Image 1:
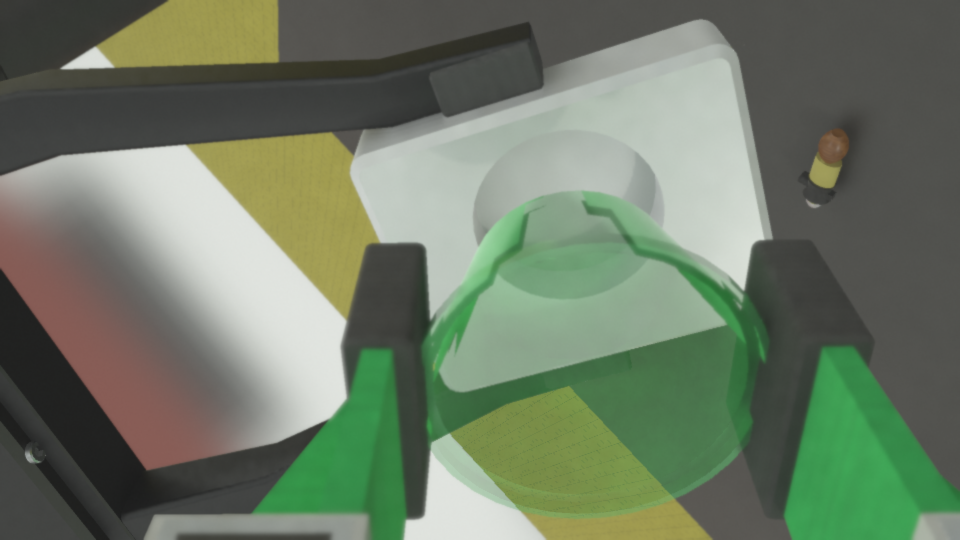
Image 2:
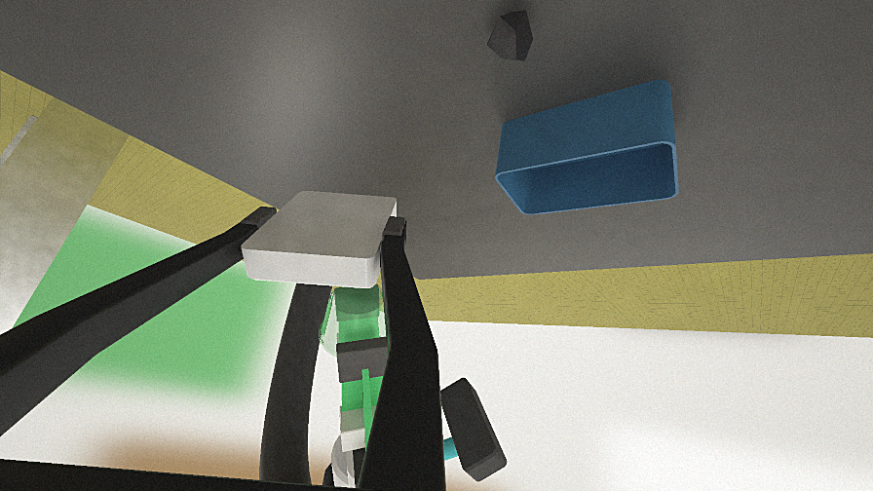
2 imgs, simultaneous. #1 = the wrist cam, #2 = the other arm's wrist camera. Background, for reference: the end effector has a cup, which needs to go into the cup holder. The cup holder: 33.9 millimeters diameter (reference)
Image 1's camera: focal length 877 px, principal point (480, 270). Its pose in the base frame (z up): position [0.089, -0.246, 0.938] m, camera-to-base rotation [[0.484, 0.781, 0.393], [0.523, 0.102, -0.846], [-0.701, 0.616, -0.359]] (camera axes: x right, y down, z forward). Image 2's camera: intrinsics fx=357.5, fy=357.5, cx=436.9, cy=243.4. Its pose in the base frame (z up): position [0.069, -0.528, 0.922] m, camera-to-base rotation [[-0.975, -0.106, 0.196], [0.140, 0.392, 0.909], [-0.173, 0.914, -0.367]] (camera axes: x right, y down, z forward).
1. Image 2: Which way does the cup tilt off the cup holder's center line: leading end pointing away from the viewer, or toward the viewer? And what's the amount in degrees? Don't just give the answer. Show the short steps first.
Leading end at (358, 296)
20 mm back along its center line: (358, 324)
If it were straight, that would be at (359, 324)
The difference has a component of 0.5 px away from the viewer
At about 1.17 px/mm, that's 0.5 / 1.17 = 0.4 mm
Its back end leans asin(0.4 / 20) = 1° that way, so its leading end points toward the viewer
Answer: toward, 1°

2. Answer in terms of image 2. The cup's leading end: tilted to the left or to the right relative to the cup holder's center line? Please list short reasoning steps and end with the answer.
Leading end at (358, 296)
20 mm back along its center line: (358, 324)
If it were straight, that would be at (359, 324)
The difference has a component of 1.2 px to the left
At about 1.8 px/mm, that's 1.2 / 1.8 = 0.7 mm
Its back end leans asin(0.7 / 20) = 2° that way, so its leading end points to the right
Answer: right

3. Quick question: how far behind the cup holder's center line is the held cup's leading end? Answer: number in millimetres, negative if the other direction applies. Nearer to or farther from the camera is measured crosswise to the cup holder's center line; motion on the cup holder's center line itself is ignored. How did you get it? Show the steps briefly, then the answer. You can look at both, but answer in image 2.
Image 2: leading end at (358, 296), cup holder at (343, 248)
Image 1: leading end at (572, 280), cup holder at (568, 219)
Let g be the gap along the axis, d the offset away from image 2's camera, and s the offset to the right in image 2
s ≈ 5.7 mm
In image 2 it looks 26.7 mm out along the axis: 0.87 g - 0.49 d + 0.01 s = 26.7
In image 1 it looks -0.8 mm across the axis (right is positive): 0.99 d + 0.14 s = -0.8
Solving: g = 29.7 mm, d = -1.6 mm
Answer: -1.6

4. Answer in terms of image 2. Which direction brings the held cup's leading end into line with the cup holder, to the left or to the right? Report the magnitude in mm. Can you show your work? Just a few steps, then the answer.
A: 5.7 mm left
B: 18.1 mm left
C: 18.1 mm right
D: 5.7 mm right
Leading end at (358, 296), cup holder at (343, 248)
Gap along the axis ≈ 29.6 mm
Pushed straight in, it lands at (355, 249)
Its miss has a component of 11.7 px to the right
Scale that way ≈ 2.04 px/mm
Offset = 11.7 / 2.04 = 5.7 mm
Answer: A

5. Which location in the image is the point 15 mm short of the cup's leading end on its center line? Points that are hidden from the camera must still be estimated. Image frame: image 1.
(583, 344)

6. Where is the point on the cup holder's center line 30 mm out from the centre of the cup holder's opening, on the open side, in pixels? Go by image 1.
(582, 314)

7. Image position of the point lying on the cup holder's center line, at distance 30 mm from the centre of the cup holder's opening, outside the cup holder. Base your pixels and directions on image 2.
(347, 296)

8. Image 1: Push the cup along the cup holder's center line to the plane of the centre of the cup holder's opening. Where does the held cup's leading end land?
(559, 190)
